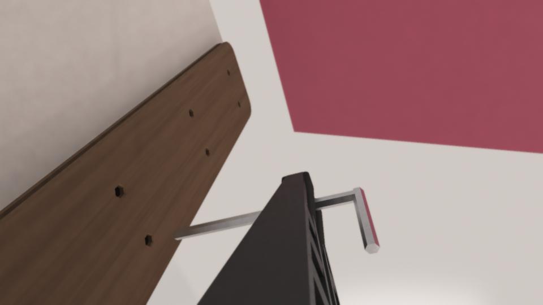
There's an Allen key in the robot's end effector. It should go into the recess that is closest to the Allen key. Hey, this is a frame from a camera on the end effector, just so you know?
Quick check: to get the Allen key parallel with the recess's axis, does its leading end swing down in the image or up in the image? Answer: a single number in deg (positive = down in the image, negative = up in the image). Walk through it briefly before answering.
Leading end at [175, 234]
50 mm back along its center line: [346, 197]
If it were straight, that would be at [350, 222]
The difference has a component of 25.0 px up in the image
At about 4.02 px/mm, that's 25.0 / 4.02 = 6.2 mm
Its back end leans asin(6.2 / 50) = 7° that way, so its leading end points down in the image
Answer: -7
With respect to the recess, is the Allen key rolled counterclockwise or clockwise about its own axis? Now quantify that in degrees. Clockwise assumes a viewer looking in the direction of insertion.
Unclear from this view: somewhere between 23° clockwise and 11° counterclockwise. I'd look again from closer, or from another side.
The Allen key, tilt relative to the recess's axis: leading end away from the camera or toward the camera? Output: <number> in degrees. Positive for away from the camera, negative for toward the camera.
-3
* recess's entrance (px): [149, 240]
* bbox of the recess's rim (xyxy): [145, 234, 153, 246]
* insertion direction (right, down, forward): [-0.95, 0.13, 0.29]
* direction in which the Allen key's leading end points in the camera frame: [-0.95, 0.24, 0.21]
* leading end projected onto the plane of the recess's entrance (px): [146, 237]
